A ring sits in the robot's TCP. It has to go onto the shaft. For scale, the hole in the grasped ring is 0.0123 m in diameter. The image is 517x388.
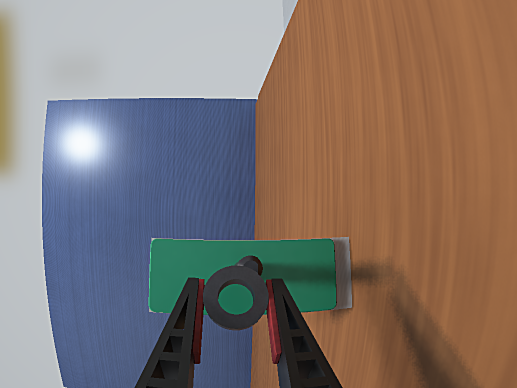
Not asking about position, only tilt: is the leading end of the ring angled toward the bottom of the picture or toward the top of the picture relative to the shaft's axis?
down

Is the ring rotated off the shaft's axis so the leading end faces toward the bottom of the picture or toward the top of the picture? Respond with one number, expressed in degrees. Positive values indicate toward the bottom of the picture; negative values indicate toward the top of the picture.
15

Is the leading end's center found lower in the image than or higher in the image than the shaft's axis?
lower

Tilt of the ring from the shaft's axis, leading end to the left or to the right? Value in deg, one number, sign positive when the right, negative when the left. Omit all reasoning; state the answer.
0

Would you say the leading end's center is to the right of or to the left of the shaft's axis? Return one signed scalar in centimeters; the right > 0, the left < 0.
-0.58

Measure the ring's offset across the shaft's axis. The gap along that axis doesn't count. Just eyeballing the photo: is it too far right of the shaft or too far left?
It's too far left.
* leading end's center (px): (235, 300)
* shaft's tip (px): (250, 268)
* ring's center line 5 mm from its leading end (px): (235, 298)
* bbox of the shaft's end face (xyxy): [242, 260, 258, 276]
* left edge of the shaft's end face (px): (242, 268)
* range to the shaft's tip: 12.0 cm
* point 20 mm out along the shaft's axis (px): (256, 267)

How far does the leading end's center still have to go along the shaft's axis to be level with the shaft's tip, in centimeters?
Hard to tell when looking along the axis: roughly 0.10 to 1.40 cm. A side view would settle it.
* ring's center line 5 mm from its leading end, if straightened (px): (235, 301)
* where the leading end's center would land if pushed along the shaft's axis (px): (234, 299)
